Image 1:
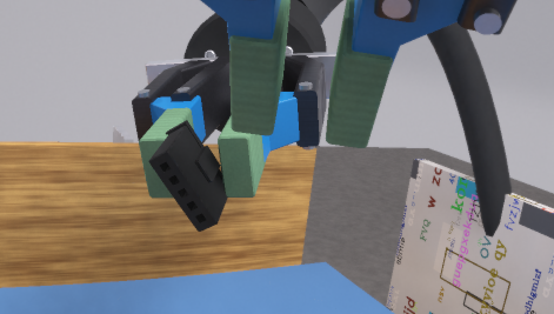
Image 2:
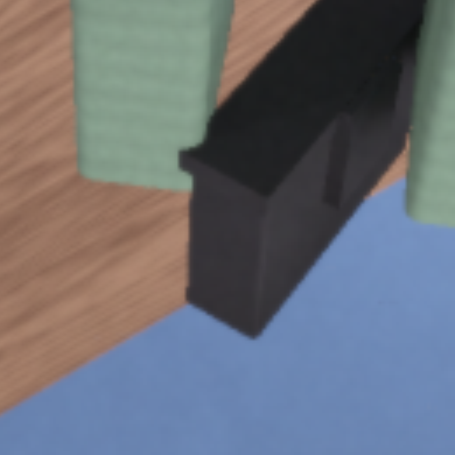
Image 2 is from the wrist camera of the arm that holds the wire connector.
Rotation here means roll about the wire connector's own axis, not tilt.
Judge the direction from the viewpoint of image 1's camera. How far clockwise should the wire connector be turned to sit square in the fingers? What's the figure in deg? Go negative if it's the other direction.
25.8
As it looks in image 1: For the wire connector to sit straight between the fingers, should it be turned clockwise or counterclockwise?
Clockwise
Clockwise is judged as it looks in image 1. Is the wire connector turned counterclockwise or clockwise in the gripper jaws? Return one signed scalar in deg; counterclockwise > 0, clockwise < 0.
25.8
